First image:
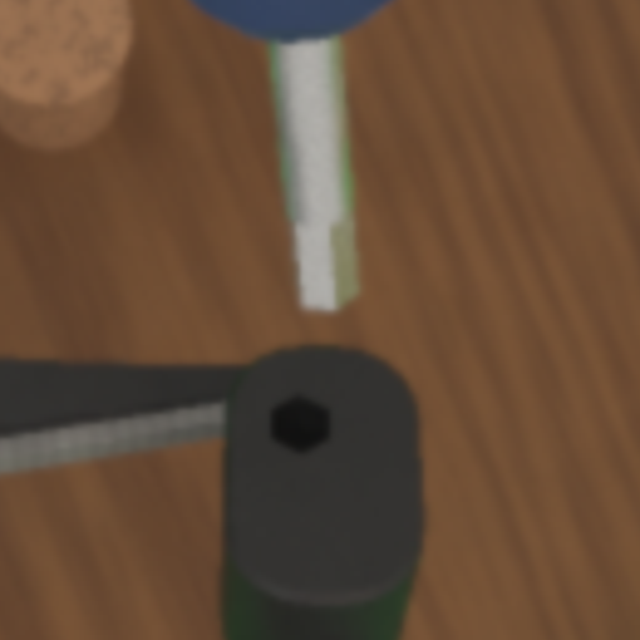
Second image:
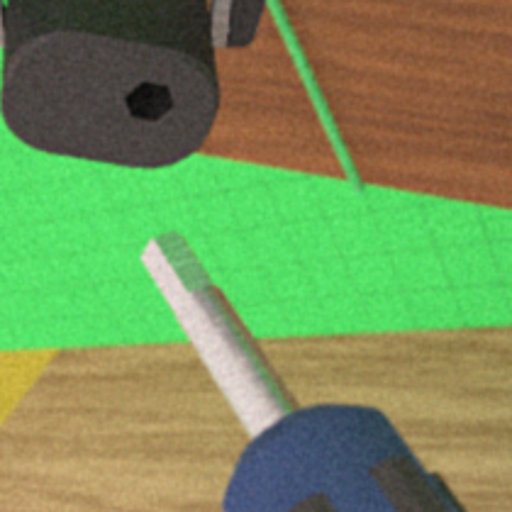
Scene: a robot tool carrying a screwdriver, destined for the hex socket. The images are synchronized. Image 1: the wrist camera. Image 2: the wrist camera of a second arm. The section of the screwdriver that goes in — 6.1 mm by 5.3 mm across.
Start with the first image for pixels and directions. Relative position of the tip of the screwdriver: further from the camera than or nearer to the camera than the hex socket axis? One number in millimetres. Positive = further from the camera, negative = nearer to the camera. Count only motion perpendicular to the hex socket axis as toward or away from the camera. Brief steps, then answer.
The first image: leading end at [326, 293], hex socket at [300, 424]
The second image: leading end at [162, 247], hex socket at [149, 101]
Let g be the gap along the axis, d the offset away from the first image's camera, and s the offset to the right in the first image
s ≈ 1.2 mm
In the first image it looks 12.3 mm out along the axis: 0.46 g + 0.89 d - 0.01 s = 12.3
In the second image it looks 0.3 mm across the axis (right is positive): 0.9 d - 0.43 s = 0.3
Solving: g = 25.0 mm, d = 0.9 mm
Final answer: +0.9
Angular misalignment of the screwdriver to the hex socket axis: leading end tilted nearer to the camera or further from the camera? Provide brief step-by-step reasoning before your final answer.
If it were straight, the screwdriver would be seen about 31° from end-on
It's seen about 52° from end-on
Its tail end leans 52 - 31 = 21° further from the camera, so its leading end points nearer to the camera
Final answer: nearer
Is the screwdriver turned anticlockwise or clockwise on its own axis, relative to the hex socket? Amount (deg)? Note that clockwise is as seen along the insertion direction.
16° anticlockwise
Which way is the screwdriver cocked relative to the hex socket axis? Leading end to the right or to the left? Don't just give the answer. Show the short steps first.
Leading end at [326, 293]
20 mm back along its center line: [310, 113]
If it were straight, that would be at [340, 172]
The difference has a component of 36.3 px to the left
At about 11.73 px/mm, that's 36.3 / 11.73 = 3.1 mm
Its tail end leans asin(3.1 / 20) = 9° that way, so its leading end points to the right
Final answer: right
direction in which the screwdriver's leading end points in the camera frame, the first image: [0.09, 0.78, 0.62]
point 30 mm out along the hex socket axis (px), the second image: [161, 270]
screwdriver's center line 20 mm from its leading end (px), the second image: [240, 368]
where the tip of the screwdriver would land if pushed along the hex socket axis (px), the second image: [152, 110]
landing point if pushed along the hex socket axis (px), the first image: [312, 417]
